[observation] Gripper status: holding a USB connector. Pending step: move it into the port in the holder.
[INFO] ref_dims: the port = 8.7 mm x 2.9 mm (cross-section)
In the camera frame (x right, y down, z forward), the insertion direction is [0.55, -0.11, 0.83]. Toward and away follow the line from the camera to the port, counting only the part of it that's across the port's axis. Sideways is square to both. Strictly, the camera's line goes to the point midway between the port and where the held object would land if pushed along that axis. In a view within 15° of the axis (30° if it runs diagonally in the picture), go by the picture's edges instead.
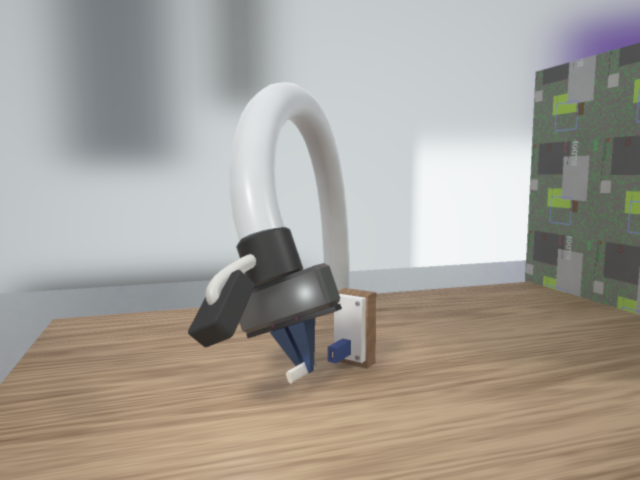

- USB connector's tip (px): (315, 362)
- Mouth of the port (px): (331, 355)
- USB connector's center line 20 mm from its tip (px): (304, 368)
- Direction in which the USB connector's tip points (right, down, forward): [0.55, -0.11, 0.83]
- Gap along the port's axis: 31.1 mm
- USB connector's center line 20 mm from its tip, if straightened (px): (304, 368)
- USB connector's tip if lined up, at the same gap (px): (316, 363)
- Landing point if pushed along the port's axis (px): (330, 353)
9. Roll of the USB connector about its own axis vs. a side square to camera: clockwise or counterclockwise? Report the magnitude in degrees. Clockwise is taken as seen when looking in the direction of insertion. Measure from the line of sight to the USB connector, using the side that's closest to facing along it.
Unclear from this view: somewhere between 26 deg clockwise and 15 deg counterclockwise. A closer look or another angle would help.
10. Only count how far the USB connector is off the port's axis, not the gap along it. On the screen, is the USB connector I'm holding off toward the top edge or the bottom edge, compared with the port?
top
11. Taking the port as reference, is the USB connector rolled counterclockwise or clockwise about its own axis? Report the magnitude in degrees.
Unclear from this view: somewhere between 13 deg counterclockwise and 53 deg counterclockwise. A closer look or another angle would help.
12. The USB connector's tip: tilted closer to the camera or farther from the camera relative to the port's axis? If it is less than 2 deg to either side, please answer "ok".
ok
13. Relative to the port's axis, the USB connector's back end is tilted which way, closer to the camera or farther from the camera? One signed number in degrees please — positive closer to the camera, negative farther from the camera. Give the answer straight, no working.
0
